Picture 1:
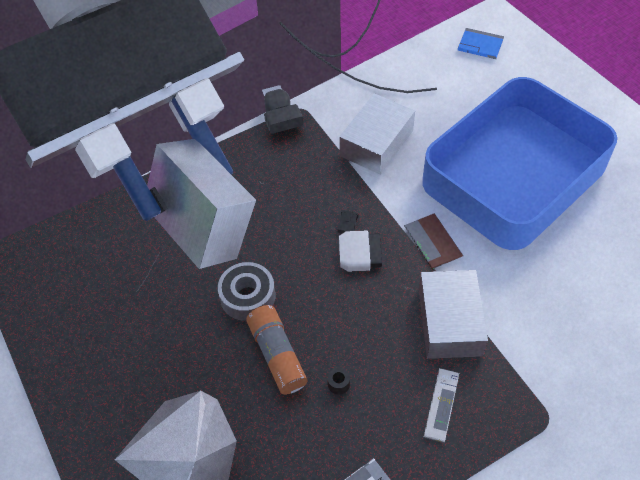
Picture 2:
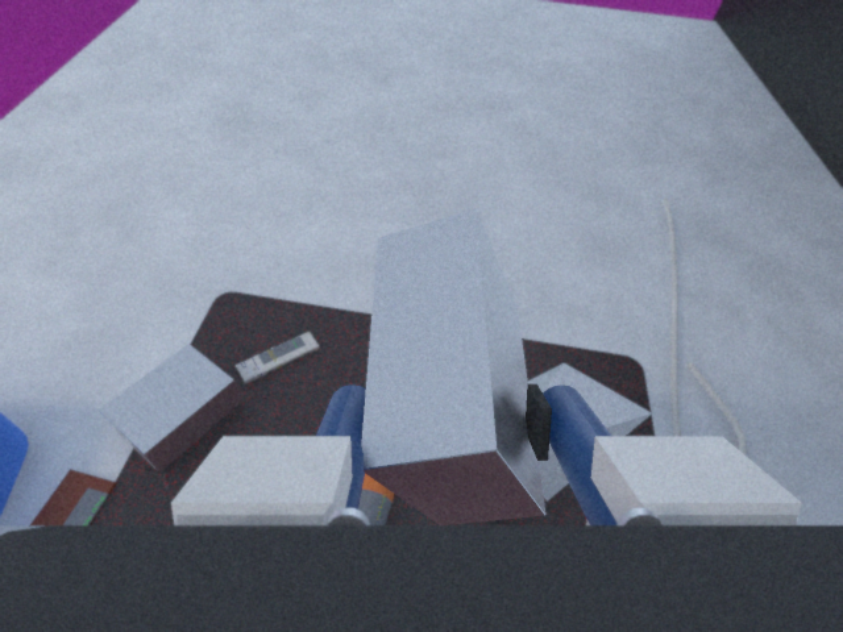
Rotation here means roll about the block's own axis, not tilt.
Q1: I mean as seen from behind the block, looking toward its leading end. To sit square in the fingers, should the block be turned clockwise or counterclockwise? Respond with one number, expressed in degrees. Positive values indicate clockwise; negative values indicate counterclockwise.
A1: 22.5
